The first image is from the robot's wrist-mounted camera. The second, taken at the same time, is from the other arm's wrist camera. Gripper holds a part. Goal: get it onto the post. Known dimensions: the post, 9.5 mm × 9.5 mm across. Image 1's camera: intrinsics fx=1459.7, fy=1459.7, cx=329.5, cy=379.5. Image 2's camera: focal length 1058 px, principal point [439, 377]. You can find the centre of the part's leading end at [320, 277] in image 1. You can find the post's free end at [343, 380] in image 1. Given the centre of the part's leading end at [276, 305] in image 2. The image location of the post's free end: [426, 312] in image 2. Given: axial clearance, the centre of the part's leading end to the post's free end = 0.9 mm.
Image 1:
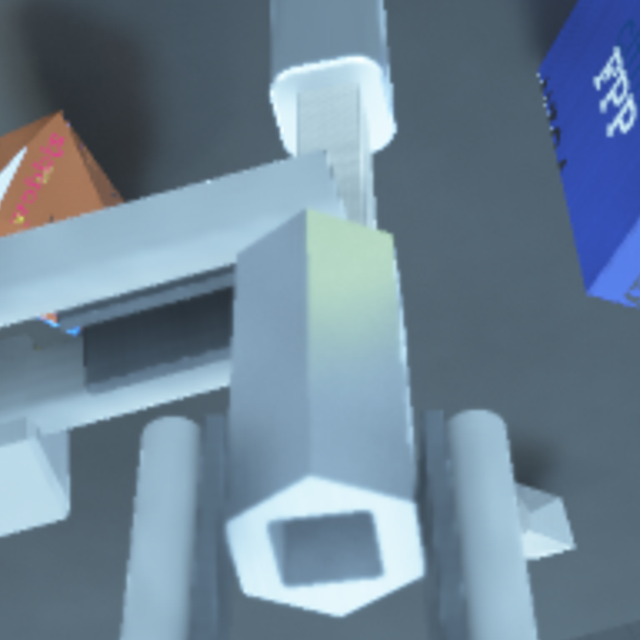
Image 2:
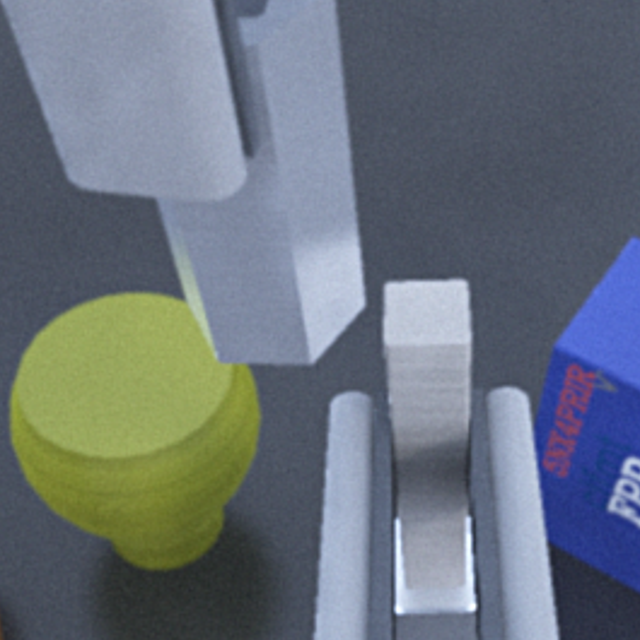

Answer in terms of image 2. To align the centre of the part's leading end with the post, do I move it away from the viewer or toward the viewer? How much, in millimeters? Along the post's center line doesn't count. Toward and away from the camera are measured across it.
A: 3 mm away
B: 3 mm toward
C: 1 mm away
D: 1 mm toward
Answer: B
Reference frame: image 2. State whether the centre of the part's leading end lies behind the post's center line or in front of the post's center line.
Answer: Behind
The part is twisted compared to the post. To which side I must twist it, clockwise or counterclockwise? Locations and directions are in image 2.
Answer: Counterclockwise
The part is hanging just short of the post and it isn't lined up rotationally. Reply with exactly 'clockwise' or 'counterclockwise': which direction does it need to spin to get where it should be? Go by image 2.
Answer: counterclockwise
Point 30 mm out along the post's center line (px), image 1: [350, 574]
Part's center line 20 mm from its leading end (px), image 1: [323, 400]
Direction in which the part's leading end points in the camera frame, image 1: [-0.02, -0.68, 0.73]
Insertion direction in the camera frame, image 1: [-0.02, -0.68, 0.73]
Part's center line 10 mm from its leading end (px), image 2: [263, 241]
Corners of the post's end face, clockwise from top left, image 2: [384, 282], [467, 280], [471, 343], [384, 345]
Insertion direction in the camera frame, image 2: [0.01, 0.62, 0.79]
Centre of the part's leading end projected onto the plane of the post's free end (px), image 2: [277, 310]
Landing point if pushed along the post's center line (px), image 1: [320, 272]
